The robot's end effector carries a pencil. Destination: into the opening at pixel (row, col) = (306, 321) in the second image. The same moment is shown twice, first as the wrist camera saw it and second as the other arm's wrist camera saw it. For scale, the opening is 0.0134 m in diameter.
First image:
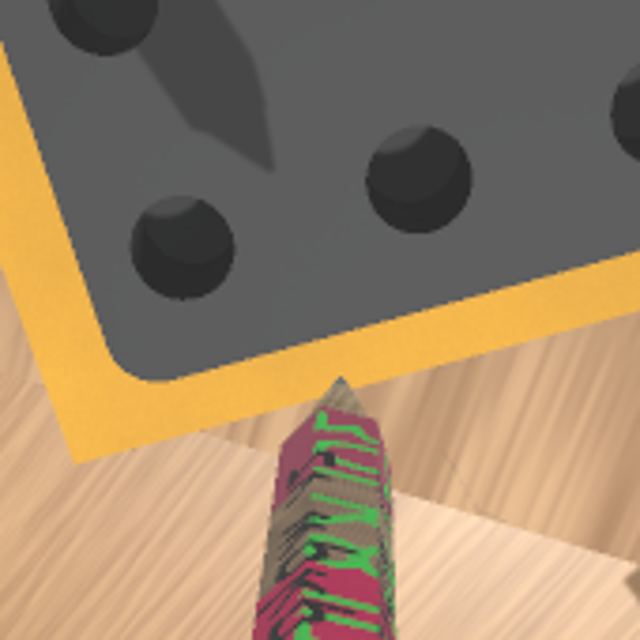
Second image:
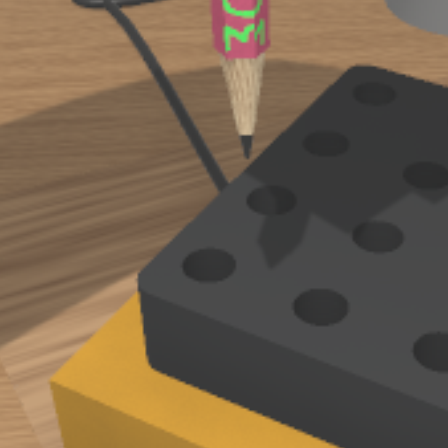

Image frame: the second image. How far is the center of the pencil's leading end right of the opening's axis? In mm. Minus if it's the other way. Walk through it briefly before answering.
Leading end at [247, 157], opening at [321, 306]
Gap along the axis ≈ 42.1 mm
Pushed straight in, it lands at [250, 310]
Its miss has a component of 70.2 px left
Scale that way ≈ 4.21 px/mm
Offset = 70.2 / 4.21 = 16.7 mm
Final answer: -16.7
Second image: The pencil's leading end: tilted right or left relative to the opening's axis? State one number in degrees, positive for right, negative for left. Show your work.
Leading end at [247, 157]
20 mm back along its center line: [242, 66]
If it were straight, that would be at [245, 67]
The difference has a component of 2.7 px left
At about 5.2 px/mm, that's 2.7 / 5.2 = 0.5 mm
Its back end leans asin(0.5 / 20) = 1° that way, so its leading end points right
Final answer: +1
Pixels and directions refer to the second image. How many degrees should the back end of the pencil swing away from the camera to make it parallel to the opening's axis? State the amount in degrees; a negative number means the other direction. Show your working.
Leading end at [247, 157]
20 mm back along its center line: [242, 66]
If it were straight, that would be at [245, 67]
The difference has a component of 1.6 px away from the camera
At about 2.64 px/mm, that's 1.6 / 2.64 = 0.6 mm
Its back end leans asin(0.6 / 20) = 2° that way, so its leading end points toward the camera
Final answer: -2
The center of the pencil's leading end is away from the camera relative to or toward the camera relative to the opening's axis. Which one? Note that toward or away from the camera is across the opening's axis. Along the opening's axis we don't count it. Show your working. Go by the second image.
Leading end at [247, 157], opening at [321, 306]
Gap along the axis ≈ 42.1 mm
Pushed straight in, it lands at [250, 310]
Its miss has a component of 5.0 px toward the camera
Scale that way ≈ 2.8 px/mm
Offset = 5.0 / 2.8 = 1.8 mm
Final answer: Toward
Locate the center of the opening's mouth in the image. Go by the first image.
[419, 180]
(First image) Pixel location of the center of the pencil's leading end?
[341, 381]
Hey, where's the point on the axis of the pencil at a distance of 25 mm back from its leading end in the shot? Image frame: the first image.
[336, 463]
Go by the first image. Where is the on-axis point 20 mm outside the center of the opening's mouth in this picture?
[430, 214]
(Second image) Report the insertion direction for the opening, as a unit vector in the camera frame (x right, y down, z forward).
[-0.02, 0.68, 0.74]
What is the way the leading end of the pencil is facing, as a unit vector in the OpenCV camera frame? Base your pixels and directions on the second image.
[0.01, 0.70, 0.72]
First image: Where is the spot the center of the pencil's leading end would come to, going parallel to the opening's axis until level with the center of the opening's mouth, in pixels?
[333, 282]
